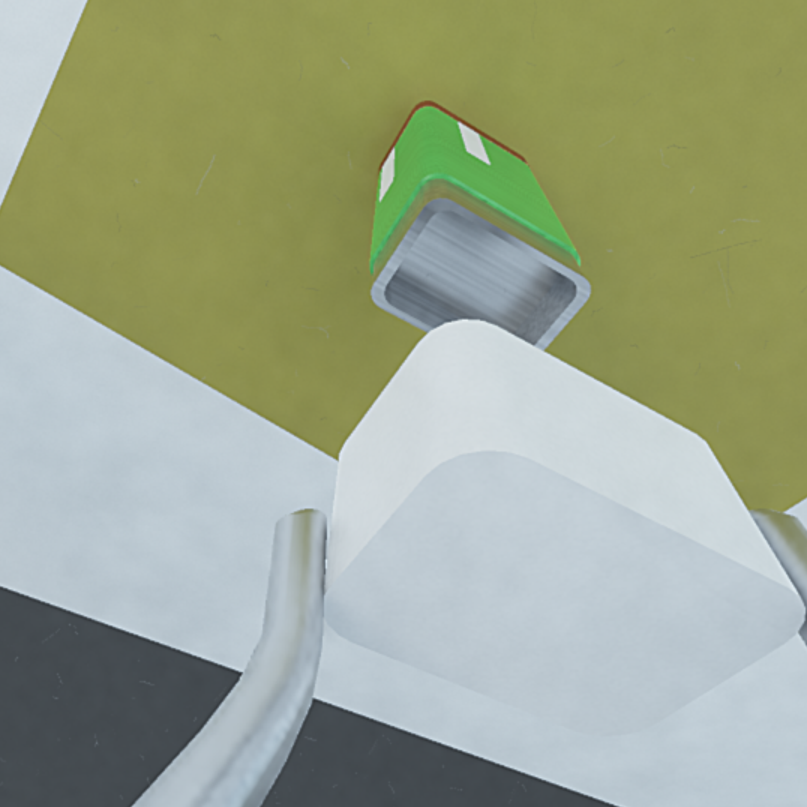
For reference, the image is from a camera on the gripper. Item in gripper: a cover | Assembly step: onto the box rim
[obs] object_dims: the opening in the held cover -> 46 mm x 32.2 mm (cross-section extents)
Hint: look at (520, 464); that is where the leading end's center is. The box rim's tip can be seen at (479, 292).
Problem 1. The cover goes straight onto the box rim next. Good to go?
Yes. It's lined up and straight, so slide it straight on.

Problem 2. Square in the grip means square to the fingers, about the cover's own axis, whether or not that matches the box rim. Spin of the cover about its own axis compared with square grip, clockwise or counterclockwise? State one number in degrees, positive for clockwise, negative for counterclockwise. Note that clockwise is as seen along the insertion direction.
+29
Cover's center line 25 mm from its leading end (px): (552, 602)
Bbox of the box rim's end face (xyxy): [364, 190, 599, 380]
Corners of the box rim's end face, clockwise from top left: (434, 190), (599, 286), (517, 380), (364, 299)
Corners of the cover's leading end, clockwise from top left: (449, 299), (734, 454), (573, 587), (322, 473)
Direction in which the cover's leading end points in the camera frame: [0.07, -0.52, 0.85]
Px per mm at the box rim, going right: 4.4
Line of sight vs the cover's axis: 43°
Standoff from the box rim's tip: 57.8 mm
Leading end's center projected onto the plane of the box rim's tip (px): (481, 294)
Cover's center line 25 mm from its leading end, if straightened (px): (551, 602)
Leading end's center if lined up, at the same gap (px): (516, 462)
